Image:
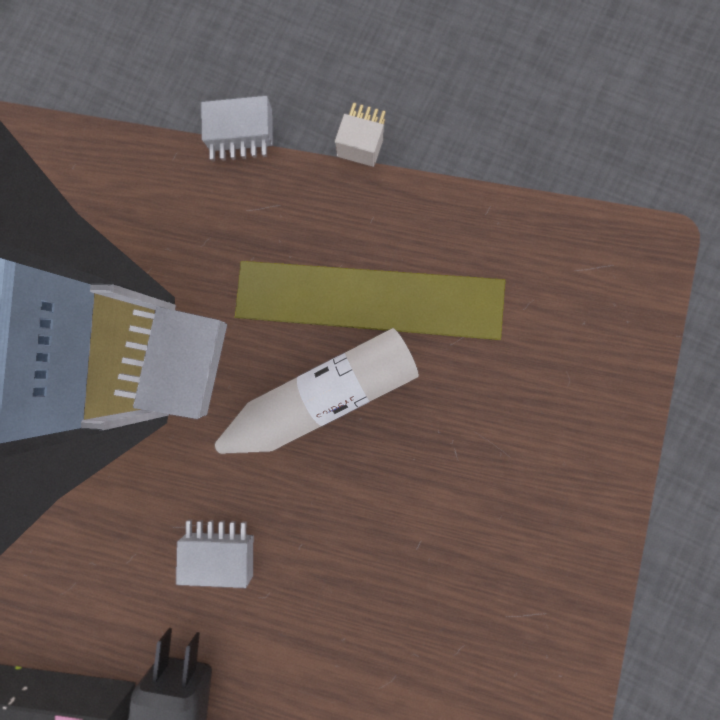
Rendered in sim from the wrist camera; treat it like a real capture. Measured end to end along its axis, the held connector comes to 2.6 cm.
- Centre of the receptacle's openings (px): [43, 349]
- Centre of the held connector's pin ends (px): [126, 352]
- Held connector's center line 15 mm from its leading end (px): [177, 362]
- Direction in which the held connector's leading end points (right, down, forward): [-0.97, -0.21, -0.13]

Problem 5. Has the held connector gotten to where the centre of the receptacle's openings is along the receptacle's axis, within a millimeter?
No
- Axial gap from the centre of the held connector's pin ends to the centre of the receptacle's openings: 20.8 mm
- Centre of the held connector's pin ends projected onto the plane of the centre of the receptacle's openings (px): [63, 349]

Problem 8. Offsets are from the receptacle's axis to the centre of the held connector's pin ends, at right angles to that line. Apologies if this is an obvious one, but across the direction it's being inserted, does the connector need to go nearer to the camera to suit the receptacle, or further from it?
nearer

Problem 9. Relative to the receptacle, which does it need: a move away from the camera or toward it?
toward

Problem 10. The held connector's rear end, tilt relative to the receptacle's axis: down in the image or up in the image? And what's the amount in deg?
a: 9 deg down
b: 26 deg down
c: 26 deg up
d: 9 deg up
a

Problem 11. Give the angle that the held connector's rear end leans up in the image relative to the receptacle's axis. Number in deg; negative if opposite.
-9

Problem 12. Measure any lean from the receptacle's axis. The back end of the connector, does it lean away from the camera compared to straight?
Yes

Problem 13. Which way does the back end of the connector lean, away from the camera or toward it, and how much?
Away from the camera, 11 degrees.

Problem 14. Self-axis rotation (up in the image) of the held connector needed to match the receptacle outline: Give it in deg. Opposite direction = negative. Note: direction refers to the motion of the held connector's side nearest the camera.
+1
